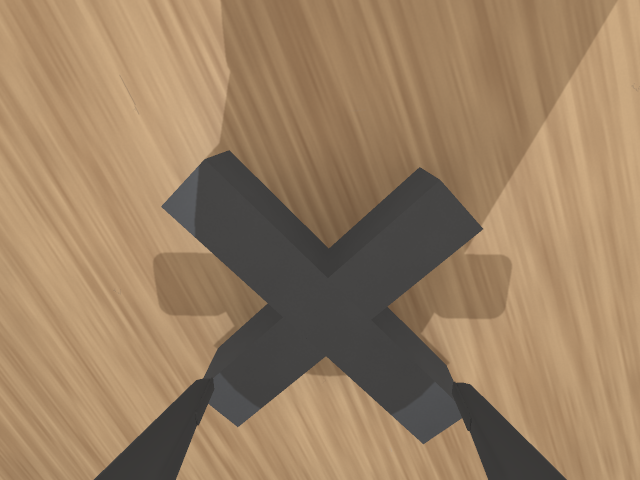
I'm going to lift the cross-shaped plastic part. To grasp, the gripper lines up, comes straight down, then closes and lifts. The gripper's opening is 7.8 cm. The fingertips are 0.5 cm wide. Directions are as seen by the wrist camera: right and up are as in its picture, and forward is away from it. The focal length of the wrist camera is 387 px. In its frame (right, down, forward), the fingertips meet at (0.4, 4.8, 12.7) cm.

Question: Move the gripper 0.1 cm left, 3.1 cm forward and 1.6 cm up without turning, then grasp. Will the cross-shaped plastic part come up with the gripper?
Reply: Yes
